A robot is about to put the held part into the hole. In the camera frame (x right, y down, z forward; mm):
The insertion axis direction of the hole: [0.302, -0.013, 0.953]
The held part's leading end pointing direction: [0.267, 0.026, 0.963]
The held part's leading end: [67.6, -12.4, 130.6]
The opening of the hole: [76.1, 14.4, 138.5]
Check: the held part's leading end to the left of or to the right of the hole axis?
left

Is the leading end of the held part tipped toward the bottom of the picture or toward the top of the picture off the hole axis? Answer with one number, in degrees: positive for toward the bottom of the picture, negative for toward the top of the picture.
2.2

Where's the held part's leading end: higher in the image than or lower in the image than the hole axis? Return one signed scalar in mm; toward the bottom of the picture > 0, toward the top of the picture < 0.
-26.9

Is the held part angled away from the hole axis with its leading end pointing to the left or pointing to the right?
left
